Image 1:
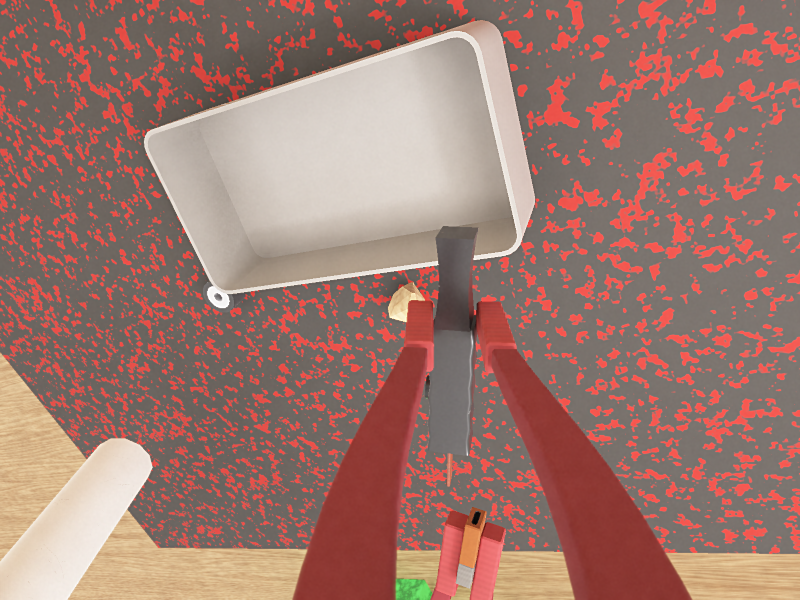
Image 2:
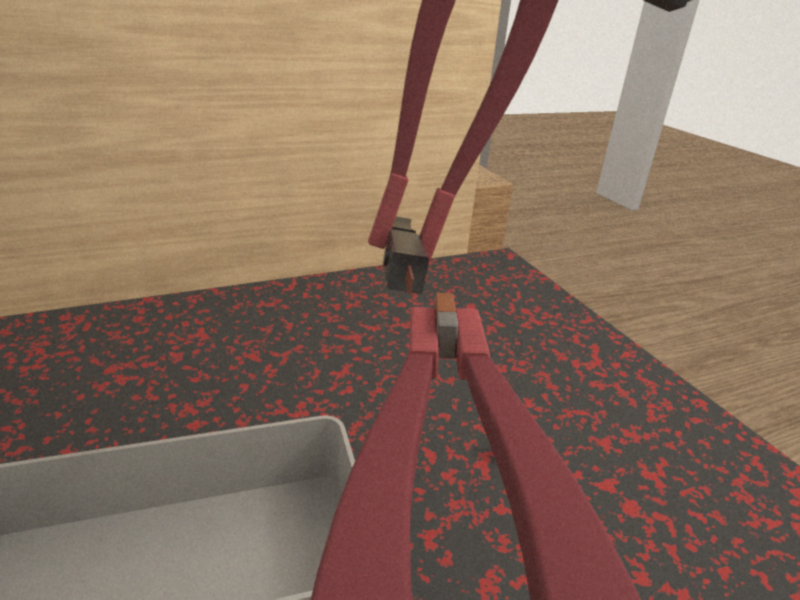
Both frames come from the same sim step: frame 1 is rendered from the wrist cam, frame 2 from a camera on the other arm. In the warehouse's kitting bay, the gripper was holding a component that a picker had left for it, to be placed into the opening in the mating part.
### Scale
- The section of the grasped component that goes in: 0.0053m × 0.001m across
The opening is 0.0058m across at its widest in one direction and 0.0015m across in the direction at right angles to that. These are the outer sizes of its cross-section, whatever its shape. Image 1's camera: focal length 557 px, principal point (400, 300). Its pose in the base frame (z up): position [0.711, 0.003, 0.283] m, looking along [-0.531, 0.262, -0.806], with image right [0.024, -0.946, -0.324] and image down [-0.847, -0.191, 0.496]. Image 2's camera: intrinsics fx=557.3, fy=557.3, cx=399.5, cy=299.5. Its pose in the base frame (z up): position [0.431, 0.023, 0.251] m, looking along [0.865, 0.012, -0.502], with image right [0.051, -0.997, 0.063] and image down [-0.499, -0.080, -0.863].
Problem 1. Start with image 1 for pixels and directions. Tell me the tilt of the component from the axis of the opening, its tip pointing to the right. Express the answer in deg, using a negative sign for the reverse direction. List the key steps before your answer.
Tip at (449, 481)
50 mm back along its center line: (454, 326)
If it were straight, that would be at (471, 329)
The difference has a component of 17.2 px to the left
At about 3.76 px/mm, that's 17.2 / 3.76 = 4.6 mm
Its tail end leans asin(4.6 / 50) = 5° that way, so its tip points to the right
So: 5
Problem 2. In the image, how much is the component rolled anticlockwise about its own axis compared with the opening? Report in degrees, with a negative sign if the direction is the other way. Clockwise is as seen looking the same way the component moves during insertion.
9
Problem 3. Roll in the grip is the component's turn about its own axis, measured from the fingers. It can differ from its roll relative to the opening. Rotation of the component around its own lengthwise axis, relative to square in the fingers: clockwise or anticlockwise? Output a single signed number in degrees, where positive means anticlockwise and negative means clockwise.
-9
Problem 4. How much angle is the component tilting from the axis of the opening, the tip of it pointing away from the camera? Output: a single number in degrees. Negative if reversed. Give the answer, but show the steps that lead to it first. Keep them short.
Tip at (449, 481)
50 mm back along its center line: (454, 326)
If it were straight, that would be at (471, 329)
The difference has a component of 1.1 px further from the camera
At about 1.51 px/mm, that's 1.1 / 1.51 = 0.7 mm
Its tail end leans asin(0.7 / 50) = 1° that way, so its tip points nearer to the camera
So: -1
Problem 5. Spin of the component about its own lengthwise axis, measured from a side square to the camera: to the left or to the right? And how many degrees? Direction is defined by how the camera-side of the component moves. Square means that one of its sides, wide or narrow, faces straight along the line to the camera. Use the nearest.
Left, 6 degrees
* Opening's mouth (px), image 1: (476, 517)
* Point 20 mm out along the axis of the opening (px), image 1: (485, 464)
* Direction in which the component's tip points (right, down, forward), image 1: [0.00, 0.94, 0.34]
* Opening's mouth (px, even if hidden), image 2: (443, 307)
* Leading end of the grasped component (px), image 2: (410, 286)
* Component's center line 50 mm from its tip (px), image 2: (401, 247)
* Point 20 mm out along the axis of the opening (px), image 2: (441, 286)
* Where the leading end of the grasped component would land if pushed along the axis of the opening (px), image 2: (410, 299)
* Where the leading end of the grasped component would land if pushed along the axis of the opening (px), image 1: (444, 512)
